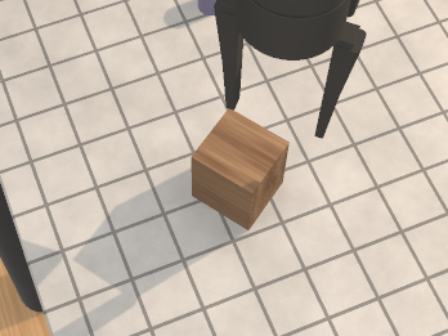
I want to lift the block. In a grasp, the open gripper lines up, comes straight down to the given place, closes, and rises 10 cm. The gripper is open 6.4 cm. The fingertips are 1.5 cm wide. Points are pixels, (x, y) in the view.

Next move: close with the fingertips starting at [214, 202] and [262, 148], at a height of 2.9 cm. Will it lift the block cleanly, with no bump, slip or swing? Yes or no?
Yes
